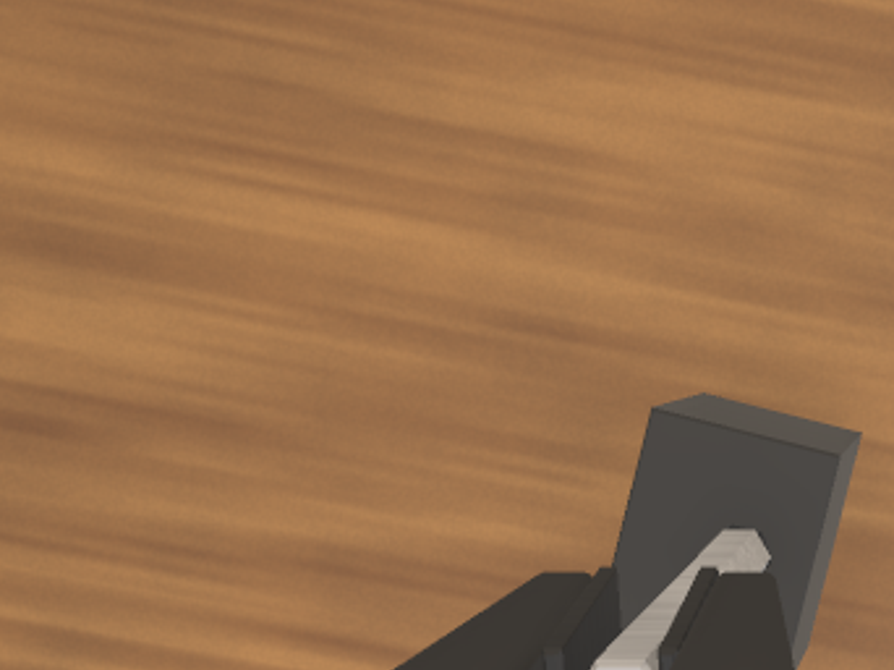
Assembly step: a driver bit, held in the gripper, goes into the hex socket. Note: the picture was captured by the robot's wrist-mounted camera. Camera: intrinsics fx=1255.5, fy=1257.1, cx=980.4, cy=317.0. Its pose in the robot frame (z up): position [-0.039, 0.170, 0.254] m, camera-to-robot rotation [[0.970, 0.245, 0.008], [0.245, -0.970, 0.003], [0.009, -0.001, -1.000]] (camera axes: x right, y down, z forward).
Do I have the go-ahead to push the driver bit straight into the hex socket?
Not yet. Turn the driver bit 14.2° clockwise, as seen from its back end. Then guide it straight in.
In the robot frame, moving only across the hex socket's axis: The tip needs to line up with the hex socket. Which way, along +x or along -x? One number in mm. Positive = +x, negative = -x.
0
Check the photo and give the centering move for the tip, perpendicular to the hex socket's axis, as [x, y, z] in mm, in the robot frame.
[-0.2, -0.2, 0.0]
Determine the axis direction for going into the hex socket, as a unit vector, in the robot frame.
[0.00, 0.00, -1.00]
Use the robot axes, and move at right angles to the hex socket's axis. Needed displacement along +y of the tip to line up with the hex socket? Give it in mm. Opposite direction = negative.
0
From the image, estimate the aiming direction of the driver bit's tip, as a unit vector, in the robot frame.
[-0.02, 0.01, -1.00]
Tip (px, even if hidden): x=740, y=556
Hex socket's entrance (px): x=738, y=557
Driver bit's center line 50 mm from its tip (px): x=648, y=667
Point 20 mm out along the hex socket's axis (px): x=706, y=590
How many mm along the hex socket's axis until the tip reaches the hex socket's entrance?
Hard to tell when looking along the axis: about 0 to 9 mm. A look from the side would settle it.
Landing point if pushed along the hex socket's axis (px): x=740, y=556
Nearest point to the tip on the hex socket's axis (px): x=738, y=557
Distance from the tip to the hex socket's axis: 0 mm
